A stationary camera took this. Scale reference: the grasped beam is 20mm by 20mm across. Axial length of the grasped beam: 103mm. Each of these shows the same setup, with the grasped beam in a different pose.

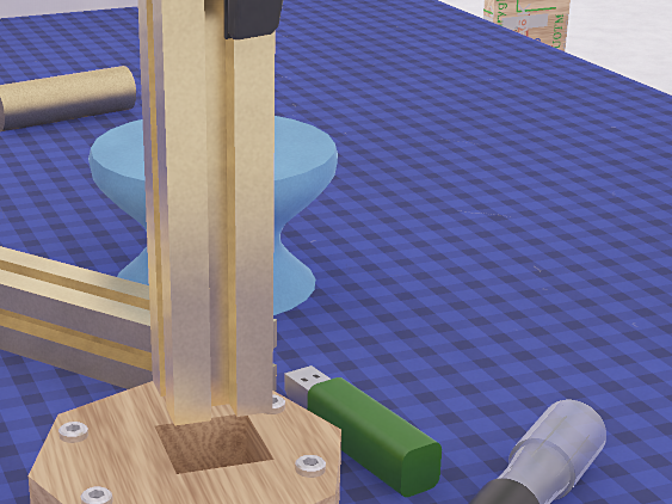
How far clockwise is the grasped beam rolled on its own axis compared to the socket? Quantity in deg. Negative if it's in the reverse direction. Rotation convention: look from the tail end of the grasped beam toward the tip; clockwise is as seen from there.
0
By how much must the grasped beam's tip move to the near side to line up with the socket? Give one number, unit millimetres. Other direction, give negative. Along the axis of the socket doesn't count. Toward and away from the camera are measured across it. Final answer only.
0.0
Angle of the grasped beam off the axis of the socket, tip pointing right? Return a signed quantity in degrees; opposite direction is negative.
0

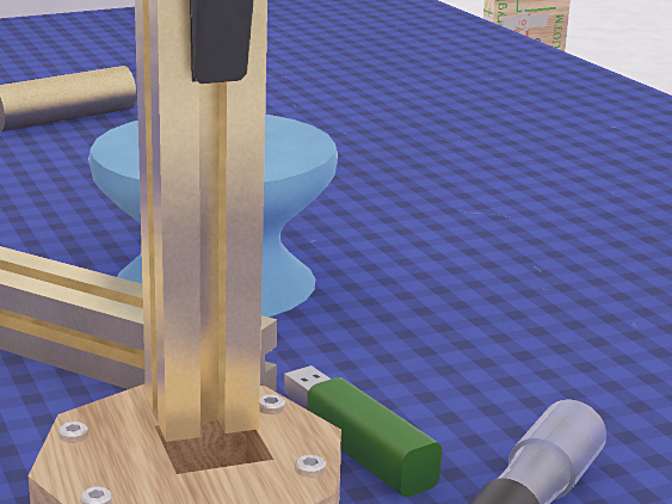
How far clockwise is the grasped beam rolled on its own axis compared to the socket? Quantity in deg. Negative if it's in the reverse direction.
0
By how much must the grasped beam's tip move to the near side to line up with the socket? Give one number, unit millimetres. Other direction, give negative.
+11.0
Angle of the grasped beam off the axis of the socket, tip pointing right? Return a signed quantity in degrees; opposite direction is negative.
-1

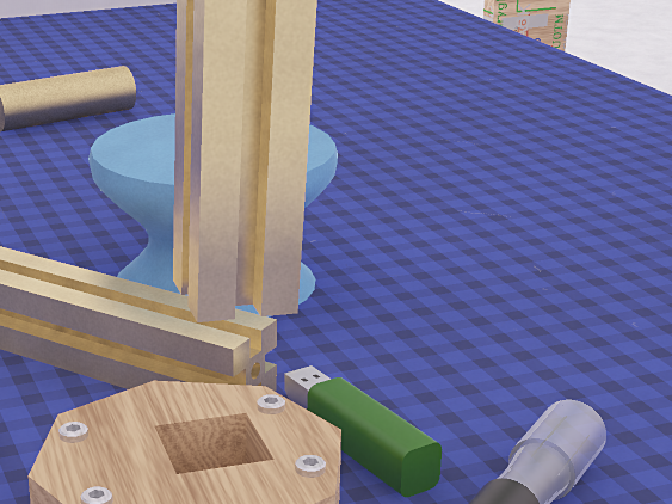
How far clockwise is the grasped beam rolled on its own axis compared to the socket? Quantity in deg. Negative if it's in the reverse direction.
0
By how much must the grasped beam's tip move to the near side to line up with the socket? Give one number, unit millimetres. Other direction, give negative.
+1.2
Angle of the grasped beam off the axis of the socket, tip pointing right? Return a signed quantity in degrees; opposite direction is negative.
-2

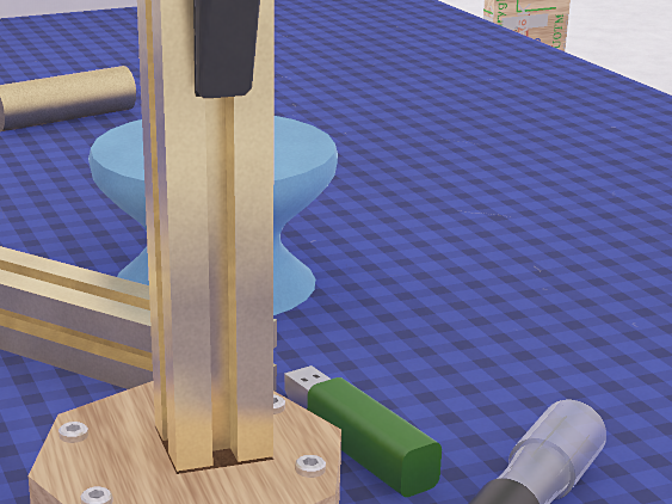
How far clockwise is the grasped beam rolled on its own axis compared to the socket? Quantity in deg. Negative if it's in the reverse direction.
0
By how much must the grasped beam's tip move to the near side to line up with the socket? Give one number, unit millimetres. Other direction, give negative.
0.0
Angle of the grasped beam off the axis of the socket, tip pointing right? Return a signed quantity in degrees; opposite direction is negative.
0

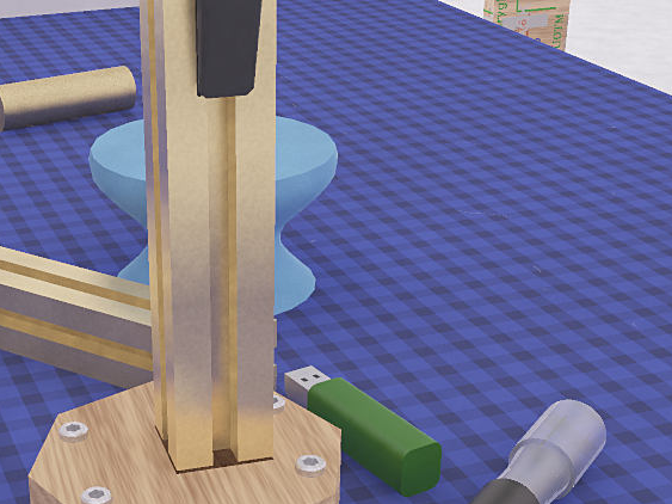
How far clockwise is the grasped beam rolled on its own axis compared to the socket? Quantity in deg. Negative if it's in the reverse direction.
0
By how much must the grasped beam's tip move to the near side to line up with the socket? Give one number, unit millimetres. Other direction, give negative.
0.0
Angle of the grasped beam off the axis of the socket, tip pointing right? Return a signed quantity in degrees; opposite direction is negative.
0

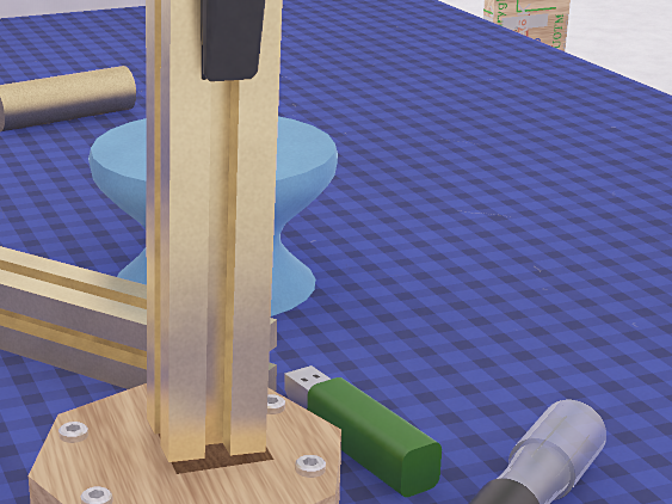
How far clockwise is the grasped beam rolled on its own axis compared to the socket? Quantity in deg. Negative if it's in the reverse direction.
0
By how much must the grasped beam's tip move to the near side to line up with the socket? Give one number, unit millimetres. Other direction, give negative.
-1.6
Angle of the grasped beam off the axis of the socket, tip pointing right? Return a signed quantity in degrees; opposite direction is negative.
-2

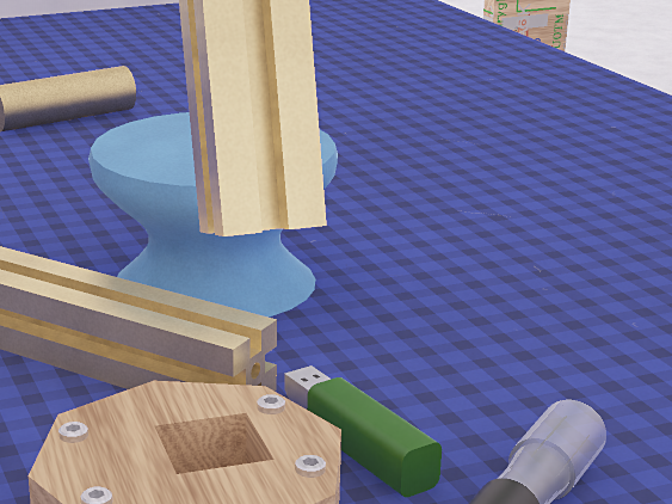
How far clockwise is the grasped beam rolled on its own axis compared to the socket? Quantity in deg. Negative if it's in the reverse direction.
+1
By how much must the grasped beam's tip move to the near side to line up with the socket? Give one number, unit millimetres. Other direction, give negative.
+3.1
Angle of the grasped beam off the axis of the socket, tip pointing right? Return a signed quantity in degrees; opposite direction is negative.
+5

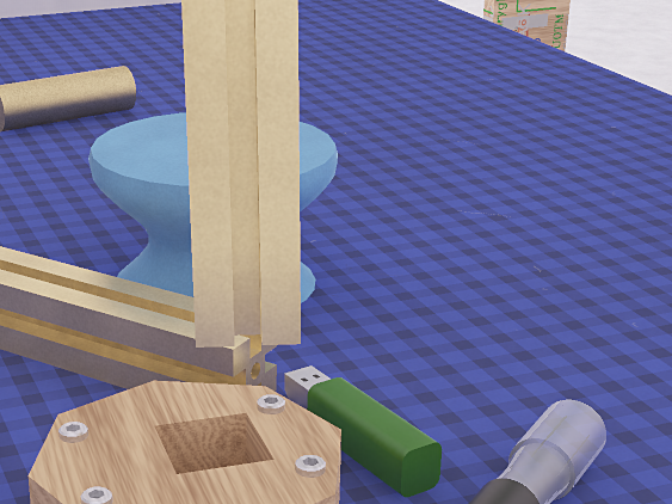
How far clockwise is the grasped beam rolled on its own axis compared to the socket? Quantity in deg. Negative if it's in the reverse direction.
+14
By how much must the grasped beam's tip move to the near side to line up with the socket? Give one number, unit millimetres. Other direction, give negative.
-2.0
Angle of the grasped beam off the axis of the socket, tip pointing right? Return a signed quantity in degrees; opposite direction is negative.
+1
